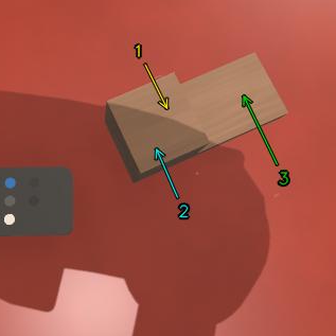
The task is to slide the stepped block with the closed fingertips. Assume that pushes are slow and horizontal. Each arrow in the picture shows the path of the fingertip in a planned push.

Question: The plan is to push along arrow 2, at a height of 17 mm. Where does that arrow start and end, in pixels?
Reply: From (177, 197) to (156, 149)

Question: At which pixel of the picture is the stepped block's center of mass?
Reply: (175, 122)

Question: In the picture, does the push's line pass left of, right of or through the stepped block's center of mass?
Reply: Left of it

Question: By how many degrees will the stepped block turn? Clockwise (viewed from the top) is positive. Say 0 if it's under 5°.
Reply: 20
